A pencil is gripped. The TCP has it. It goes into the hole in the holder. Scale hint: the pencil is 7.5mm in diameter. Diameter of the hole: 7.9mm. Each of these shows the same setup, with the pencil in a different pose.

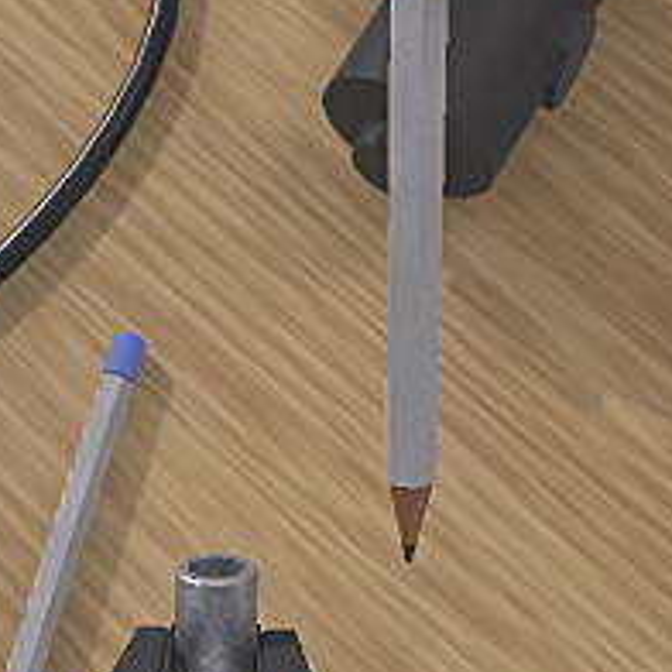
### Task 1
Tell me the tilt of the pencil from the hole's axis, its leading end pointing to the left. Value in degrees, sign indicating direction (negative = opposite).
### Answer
-2

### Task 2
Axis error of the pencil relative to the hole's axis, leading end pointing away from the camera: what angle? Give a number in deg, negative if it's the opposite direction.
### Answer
+1

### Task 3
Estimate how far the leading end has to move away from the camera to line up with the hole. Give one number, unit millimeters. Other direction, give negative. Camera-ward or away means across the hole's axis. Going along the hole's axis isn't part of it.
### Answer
-4.6

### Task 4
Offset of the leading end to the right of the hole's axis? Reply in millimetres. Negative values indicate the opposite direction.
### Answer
+27.0
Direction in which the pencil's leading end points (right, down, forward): [0.03, 0.95, 0.31]

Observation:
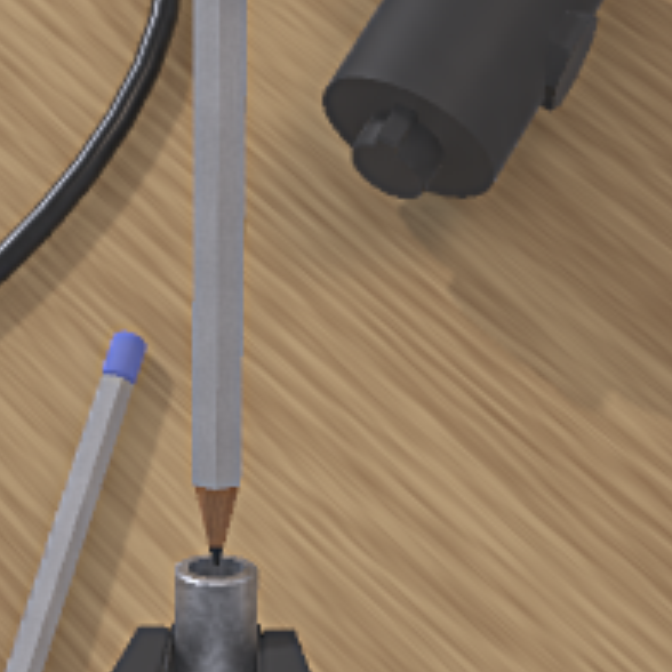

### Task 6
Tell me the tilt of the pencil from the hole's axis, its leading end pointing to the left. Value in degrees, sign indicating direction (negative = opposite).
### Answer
0

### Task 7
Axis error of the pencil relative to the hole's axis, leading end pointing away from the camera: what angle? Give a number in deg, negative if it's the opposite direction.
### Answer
0

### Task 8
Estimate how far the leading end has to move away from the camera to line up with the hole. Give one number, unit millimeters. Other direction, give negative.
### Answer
0.0

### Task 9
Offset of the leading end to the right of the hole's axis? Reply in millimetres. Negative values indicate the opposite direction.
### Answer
0.0
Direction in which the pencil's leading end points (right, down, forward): [-0.01, 0.96, 0.30]

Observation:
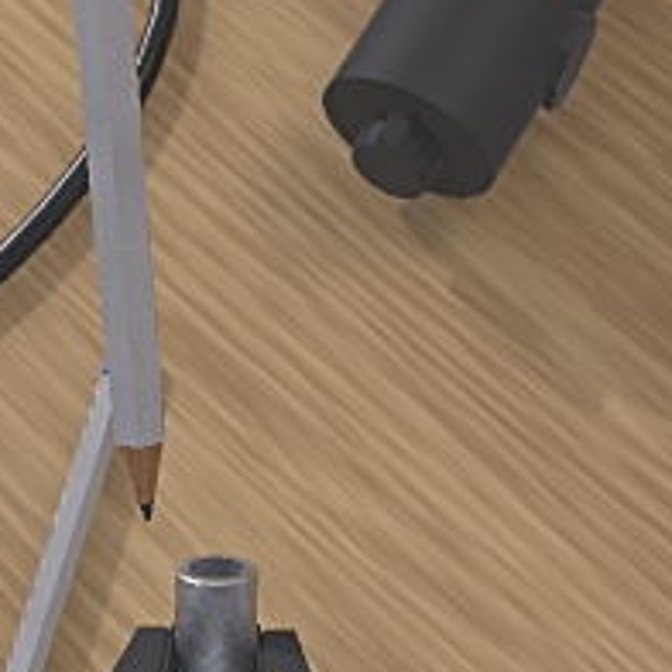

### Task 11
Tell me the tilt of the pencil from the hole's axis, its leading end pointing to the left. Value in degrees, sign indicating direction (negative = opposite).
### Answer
-4

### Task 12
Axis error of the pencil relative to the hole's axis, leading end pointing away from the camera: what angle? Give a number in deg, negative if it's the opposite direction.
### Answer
+6

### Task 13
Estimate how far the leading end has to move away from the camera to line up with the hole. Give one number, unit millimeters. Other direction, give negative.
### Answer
+0.6

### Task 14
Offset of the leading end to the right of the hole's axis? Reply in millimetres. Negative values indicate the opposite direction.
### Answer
-9.5
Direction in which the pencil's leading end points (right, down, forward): [0.05, 0.92, 0.40]

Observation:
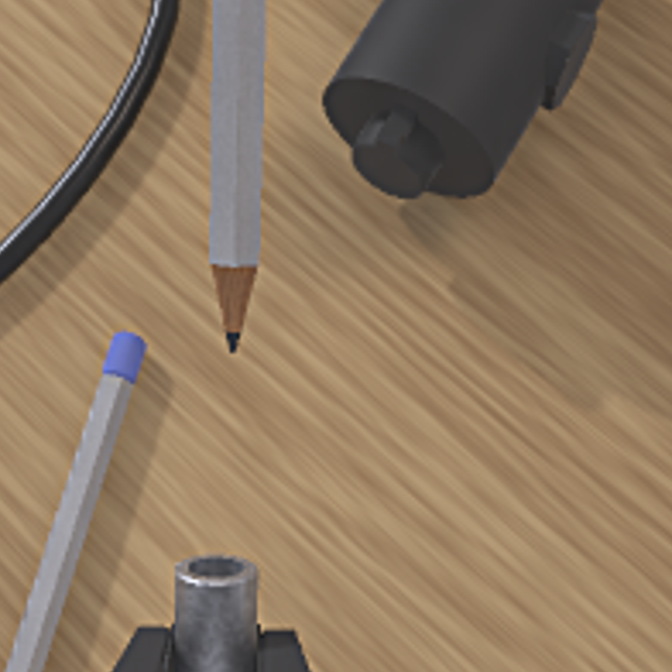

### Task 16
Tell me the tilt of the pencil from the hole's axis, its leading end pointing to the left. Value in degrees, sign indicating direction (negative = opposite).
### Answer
0

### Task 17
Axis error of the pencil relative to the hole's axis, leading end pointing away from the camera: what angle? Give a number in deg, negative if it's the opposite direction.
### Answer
+3

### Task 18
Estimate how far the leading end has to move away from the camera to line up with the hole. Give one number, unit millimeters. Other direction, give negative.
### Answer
-2.9

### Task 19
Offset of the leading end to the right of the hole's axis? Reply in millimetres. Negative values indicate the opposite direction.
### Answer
+2.0
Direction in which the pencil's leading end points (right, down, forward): [-0.02, 0.94, 0.34]

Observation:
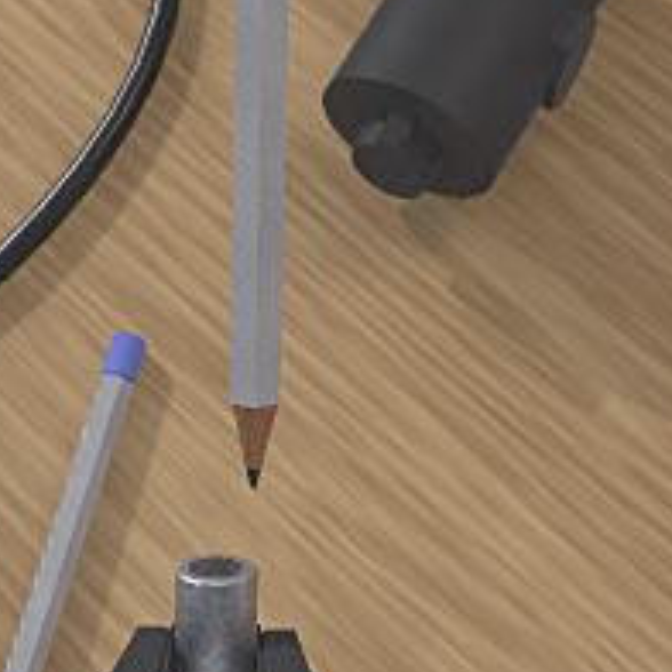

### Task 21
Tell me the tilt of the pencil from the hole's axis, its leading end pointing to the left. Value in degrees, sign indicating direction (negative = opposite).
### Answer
0

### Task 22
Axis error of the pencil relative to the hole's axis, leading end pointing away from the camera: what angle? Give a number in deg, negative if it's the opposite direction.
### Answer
0

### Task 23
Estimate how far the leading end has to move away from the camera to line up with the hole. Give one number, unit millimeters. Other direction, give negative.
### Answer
+0.5

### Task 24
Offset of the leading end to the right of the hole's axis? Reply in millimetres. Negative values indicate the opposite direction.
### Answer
+5.0
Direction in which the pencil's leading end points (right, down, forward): [-0.01, 0.96, 0.30]

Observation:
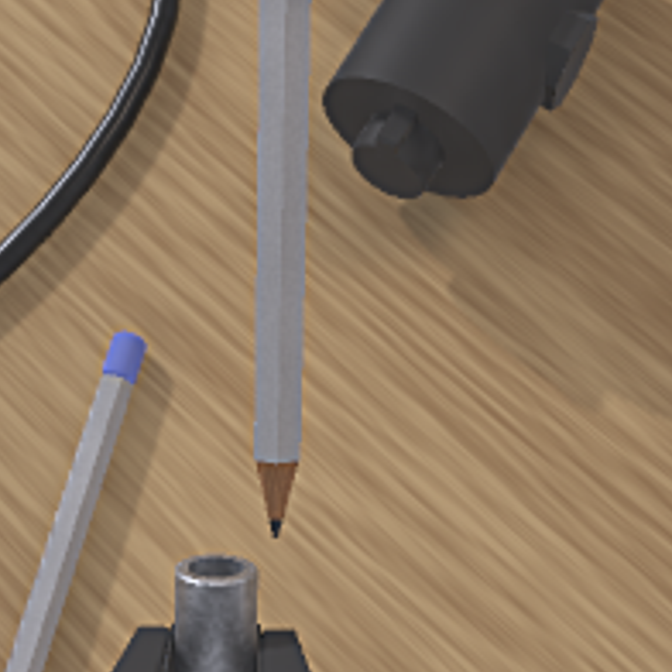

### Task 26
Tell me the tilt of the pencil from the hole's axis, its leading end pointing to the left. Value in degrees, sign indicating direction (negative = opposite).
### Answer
0

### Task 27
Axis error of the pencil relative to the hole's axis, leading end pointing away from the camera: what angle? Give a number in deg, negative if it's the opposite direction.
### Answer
0

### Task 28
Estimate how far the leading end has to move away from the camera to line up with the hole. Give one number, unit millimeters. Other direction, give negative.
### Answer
-7.4

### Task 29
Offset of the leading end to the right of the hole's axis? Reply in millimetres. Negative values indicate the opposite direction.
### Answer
+8.4
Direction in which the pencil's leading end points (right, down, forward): [0.00, 0.95, 0.30]

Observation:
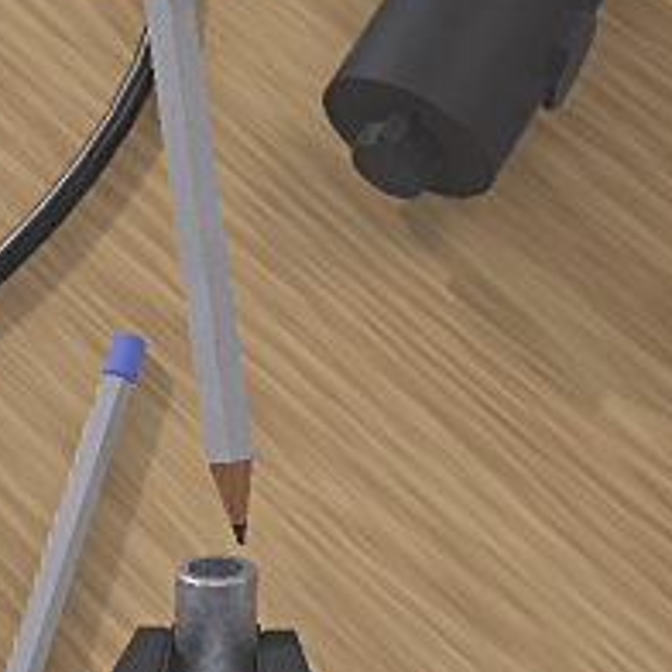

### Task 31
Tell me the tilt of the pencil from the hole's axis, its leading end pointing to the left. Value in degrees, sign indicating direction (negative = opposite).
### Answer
-8

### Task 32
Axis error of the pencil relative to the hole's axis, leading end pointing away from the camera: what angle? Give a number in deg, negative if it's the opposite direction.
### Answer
-10

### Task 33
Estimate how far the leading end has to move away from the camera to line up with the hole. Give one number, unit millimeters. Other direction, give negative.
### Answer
-3.1

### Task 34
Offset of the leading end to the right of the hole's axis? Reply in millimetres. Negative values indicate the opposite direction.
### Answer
+3.5
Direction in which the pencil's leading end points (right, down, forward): [0.13, 0.98, 0.12]

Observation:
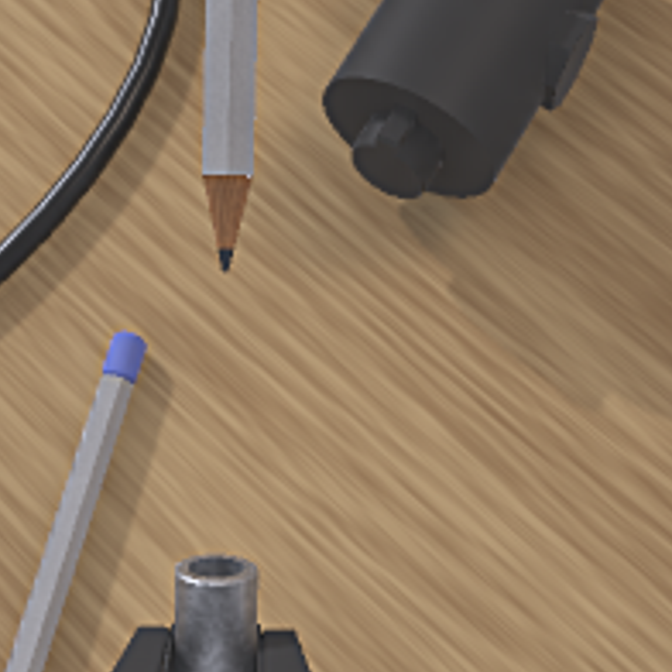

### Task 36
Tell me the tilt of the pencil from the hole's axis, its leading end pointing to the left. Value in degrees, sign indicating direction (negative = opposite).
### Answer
+1

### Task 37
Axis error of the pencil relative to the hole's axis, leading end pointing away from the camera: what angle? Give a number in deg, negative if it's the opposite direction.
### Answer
-7

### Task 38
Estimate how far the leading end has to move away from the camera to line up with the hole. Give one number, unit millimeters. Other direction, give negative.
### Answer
-1.5

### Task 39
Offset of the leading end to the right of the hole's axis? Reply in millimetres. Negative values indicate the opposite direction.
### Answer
+0.9
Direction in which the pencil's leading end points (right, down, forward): [-0.03, 0.99, 0.17]
